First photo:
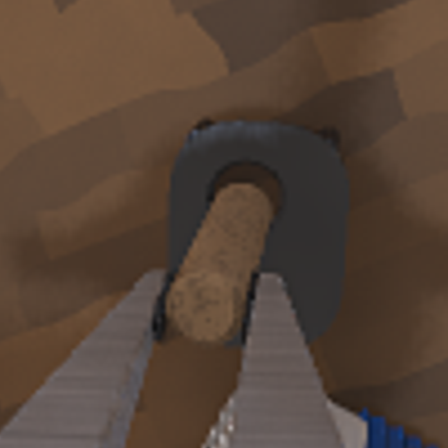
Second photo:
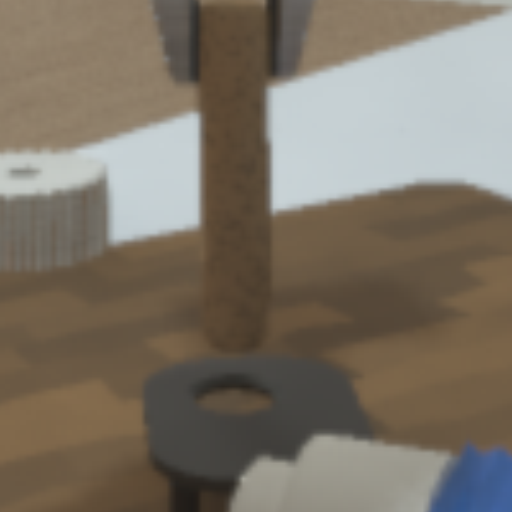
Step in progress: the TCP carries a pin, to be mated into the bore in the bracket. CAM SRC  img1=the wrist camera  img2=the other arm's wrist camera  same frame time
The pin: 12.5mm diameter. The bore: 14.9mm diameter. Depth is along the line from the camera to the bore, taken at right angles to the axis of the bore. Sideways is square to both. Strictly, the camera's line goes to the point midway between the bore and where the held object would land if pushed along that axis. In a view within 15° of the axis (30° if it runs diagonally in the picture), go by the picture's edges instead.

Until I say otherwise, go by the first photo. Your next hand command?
It's lined up and straight, so push it straight in.
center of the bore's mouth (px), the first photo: (246, 198)
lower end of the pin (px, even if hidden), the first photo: (242, 210)
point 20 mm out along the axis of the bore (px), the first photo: (237, 223)
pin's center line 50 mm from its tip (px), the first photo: (213, 287)
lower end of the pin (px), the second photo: (235, 342)
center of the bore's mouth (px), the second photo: (235, 392)
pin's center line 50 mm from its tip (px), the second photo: (233, 71)
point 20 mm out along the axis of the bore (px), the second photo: (235, 290)
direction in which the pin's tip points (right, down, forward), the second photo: [0.07, 0.96, 0.28]
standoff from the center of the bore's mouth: 10 mm
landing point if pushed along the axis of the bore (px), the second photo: (235, 392)
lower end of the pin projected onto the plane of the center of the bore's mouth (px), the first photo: (246, 198)
